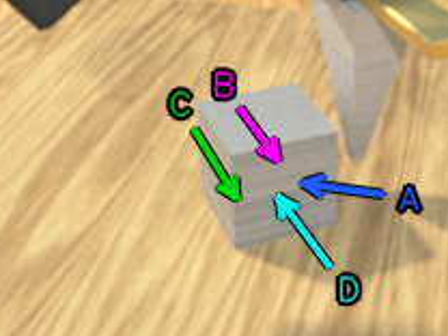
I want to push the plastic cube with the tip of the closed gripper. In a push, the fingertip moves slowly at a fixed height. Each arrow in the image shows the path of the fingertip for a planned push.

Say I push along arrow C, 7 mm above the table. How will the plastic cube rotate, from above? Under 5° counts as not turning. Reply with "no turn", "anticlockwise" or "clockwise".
anticlockwise
